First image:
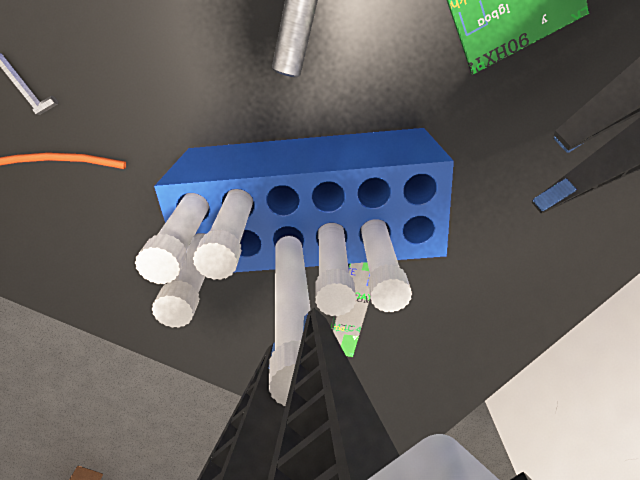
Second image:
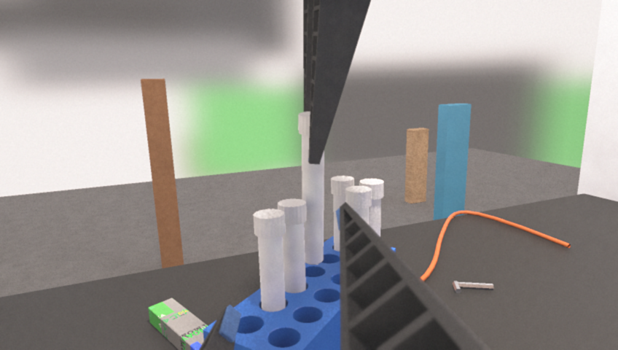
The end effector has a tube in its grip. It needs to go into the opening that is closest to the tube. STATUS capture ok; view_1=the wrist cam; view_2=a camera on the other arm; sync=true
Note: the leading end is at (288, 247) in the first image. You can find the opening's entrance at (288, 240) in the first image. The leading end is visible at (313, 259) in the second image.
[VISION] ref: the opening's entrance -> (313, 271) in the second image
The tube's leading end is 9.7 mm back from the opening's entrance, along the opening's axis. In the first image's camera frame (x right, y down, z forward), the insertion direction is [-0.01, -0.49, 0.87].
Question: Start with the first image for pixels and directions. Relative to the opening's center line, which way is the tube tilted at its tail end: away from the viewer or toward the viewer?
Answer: Toward
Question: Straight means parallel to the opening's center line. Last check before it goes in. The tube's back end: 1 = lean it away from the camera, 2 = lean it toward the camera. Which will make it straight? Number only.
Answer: 1
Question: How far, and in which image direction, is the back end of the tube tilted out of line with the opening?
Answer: 4° to the right
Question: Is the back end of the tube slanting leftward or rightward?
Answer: It slants rightward.
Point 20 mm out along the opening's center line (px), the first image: (286, 258)
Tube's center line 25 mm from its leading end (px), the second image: (313, 230)
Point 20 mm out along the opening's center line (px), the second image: (312, 246)
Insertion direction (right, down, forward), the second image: [0.02, 0.97, 0.22]
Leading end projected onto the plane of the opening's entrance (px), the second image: (313, 271)
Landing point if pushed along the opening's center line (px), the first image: (289, 239)
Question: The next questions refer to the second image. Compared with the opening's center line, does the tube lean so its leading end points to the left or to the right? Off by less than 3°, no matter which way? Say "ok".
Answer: ok
